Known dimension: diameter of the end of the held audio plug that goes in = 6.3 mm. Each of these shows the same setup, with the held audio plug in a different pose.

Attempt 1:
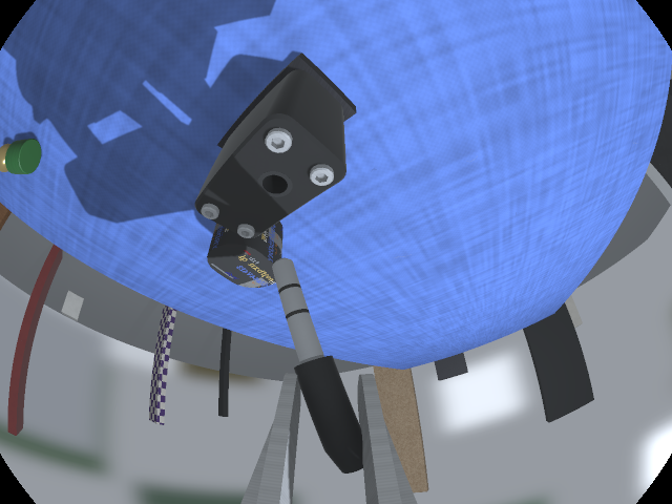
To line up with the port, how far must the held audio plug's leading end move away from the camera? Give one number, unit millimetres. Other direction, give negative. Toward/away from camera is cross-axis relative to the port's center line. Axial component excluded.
-19
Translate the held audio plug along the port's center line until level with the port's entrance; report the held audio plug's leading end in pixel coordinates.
(286, 231)

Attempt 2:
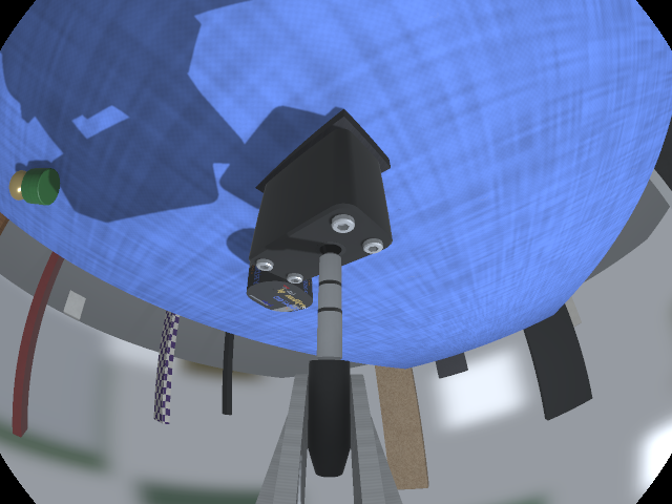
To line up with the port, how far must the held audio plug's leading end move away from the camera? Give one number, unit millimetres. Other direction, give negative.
0
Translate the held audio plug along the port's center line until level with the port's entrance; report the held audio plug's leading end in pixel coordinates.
(330, 249)

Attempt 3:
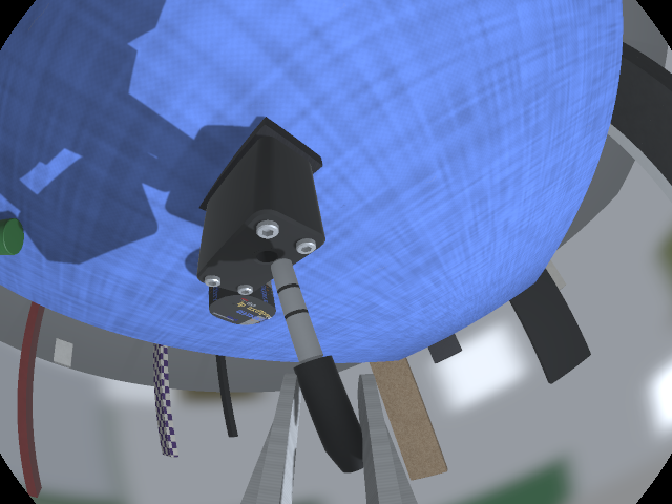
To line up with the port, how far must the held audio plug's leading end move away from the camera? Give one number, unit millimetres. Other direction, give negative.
1
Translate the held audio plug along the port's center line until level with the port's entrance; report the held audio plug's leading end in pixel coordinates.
(279, 254)

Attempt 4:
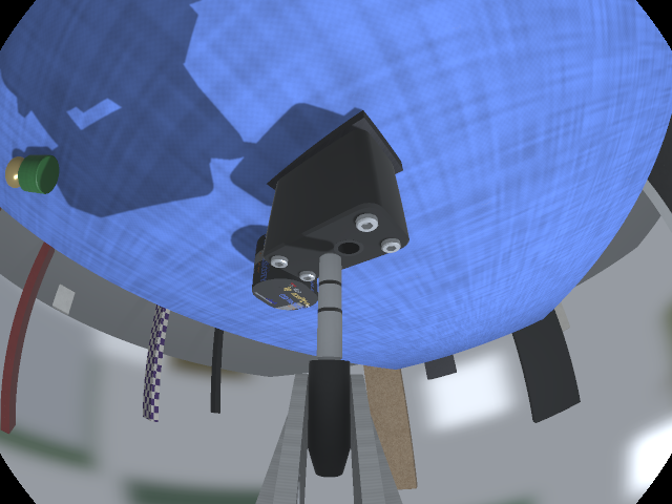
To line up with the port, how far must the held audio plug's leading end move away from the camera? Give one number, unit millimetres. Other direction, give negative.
1
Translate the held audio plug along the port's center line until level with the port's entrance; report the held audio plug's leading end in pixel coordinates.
(330, 247)

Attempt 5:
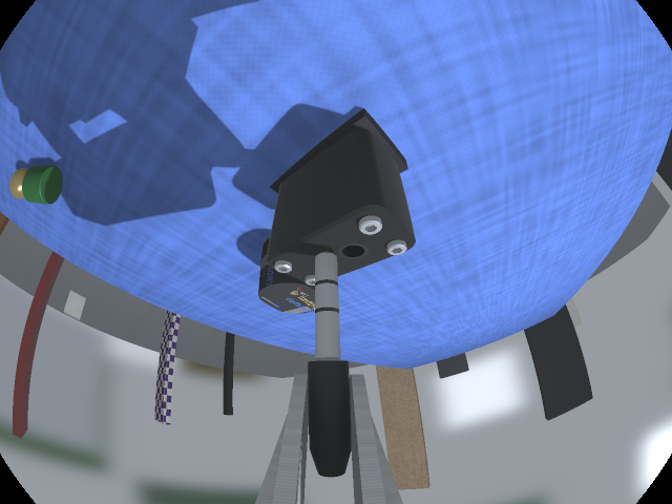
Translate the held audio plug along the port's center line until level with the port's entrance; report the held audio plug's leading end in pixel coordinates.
(326, 251)

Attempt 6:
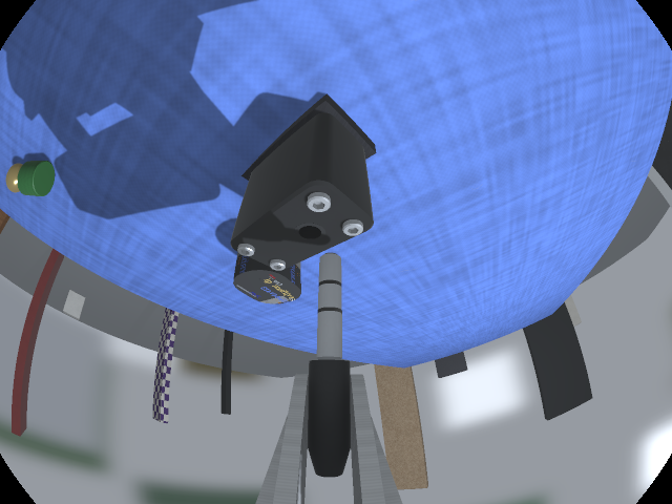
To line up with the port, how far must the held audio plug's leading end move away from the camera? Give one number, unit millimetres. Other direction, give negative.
-4
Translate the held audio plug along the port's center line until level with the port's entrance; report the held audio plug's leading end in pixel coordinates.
(330, 241)
